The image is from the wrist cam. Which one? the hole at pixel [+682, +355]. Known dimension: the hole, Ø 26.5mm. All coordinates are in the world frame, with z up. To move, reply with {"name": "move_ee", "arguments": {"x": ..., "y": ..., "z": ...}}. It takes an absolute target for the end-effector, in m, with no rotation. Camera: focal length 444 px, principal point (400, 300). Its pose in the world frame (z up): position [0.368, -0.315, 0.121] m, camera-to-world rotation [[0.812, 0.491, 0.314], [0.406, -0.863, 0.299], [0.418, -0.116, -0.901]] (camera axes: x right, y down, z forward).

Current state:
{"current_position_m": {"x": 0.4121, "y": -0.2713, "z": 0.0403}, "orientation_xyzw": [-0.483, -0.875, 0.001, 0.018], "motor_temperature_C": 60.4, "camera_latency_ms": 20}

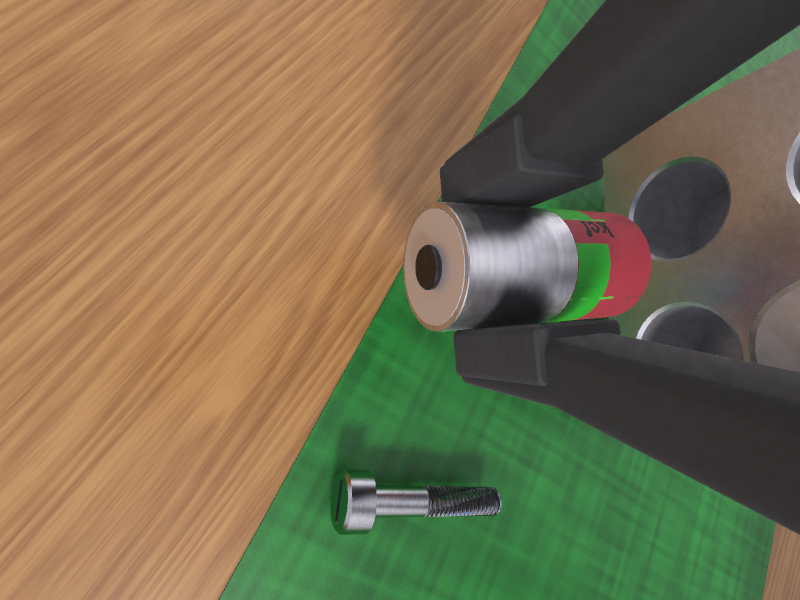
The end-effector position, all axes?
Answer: {"x": 0.4121, "y": -0.2713, "z": 0.0403}
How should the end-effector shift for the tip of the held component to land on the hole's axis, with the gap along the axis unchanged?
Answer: {"name": "move_ee", "arguments": {"x": 0.4210, "y": -0.2910, "z": 0.0436}}
